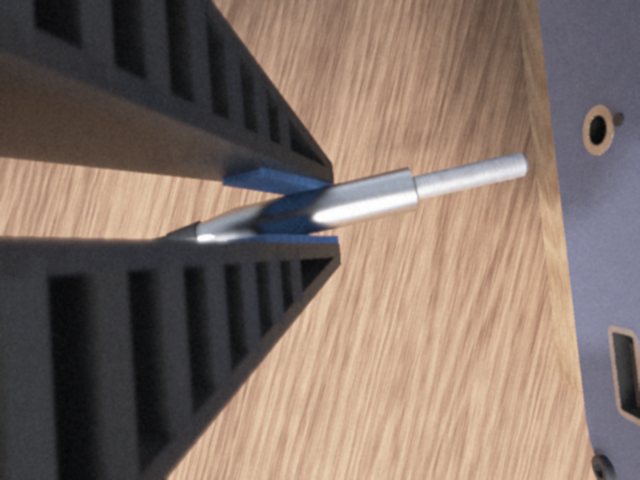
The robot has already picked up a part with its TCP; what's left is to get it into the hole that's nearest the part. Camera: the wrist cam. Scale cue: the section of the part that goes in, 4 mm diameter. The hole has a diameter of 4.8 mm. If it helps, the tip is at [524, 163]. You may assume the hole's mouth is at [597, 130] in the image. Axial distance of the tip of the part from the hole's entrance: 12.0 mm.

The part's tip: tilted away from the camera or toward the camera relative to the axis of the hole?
toward
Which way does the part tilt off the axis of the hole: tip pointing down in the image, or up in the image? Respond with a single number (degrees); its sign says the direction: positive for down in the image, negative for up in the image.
-8
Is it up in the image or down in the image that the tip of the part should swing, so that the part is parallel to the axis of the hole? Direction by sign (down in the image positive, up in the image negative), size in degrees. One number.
8
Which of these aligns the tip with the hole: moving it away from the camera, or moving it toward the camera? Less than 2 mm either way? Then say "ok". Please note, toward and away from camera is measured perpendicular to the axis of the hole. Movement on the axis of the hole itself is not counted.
ok
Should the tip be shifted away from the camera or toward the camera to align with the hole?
away
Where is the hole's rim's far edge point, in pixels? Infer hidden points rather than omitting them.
[588, 131]
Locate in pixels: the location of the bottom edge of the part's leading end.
[526, 171]
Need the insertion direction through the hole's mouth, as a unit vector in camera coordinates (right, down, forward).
[1.00, -0.09, -0.05]
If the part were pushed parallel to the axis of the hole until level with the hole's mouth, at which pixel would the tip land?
[601, 156]
